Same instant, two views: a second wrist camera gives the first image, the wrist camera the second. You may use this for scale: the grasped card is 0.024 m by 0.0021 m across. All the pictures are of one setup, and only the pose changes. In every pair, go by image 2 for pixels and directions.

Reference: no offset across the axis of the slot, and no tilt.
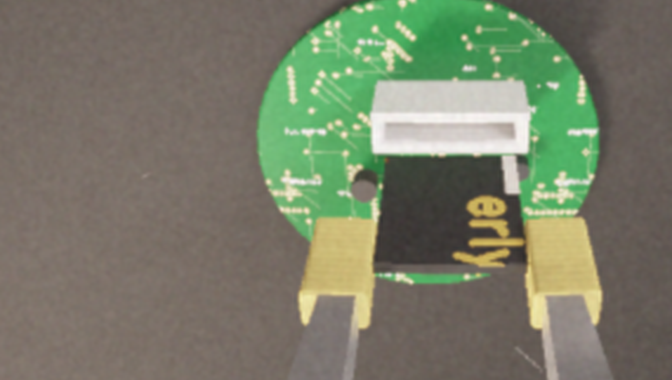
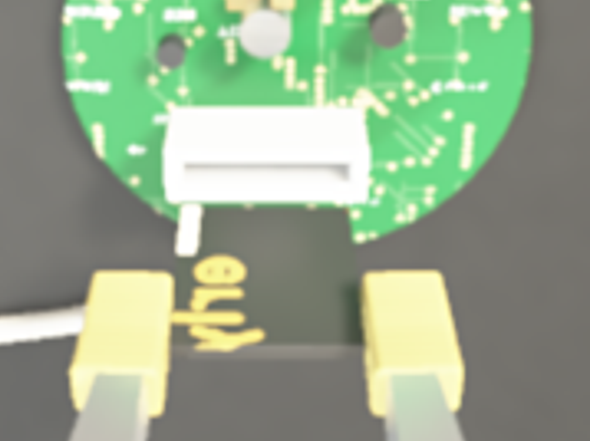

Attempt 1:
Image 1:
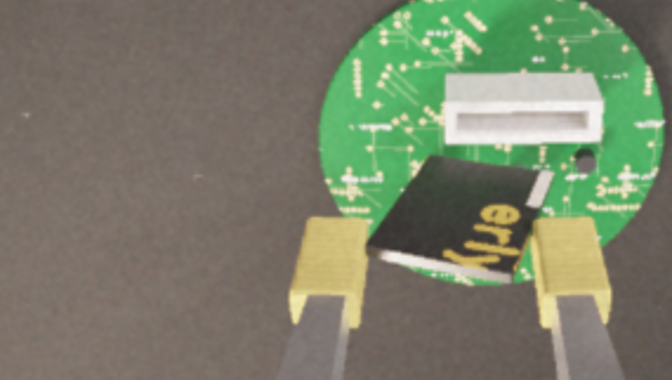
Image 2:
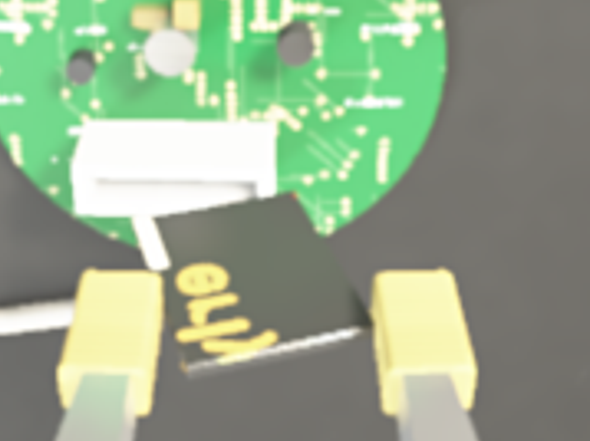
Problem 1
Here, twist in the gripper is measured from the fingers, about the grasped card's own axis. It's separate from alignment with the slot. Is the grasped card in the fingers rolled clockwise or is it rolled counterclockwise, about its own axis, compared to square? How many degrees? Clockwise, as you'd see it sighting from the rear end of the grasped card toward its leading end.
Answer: 0.1° clockwise

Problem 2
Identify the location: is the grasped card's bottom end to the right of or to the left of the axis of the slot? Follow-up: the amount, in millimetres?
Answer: 6 mm right
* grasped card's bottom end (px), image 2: [214, 208]
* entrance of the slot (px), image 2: [173, 191]
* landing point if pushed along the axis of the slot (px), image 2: [217, 170]

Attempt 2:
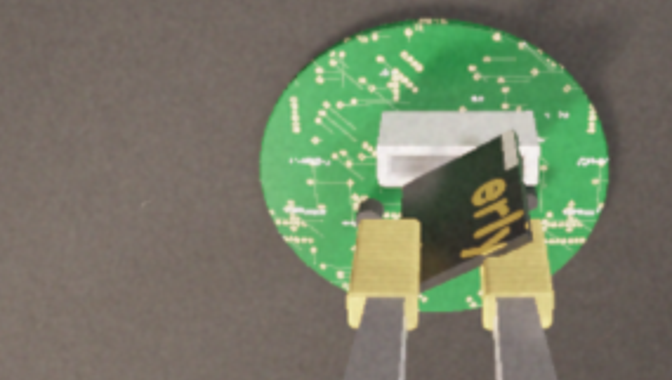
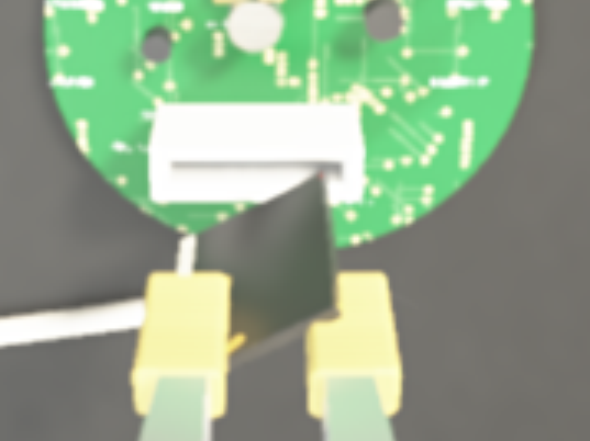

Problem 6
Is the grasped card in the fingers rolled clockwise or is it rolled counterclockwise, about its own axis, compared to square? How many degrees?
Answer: 31.5° counterclockwise

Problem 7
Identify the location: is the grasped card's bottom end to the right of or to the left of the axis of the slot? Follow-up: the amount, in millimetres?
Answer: 0 mm
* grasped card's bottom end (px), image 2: [254, 211]
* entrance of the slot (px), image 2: [256, 174]
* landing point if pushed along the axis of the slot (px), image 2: [254, 196]
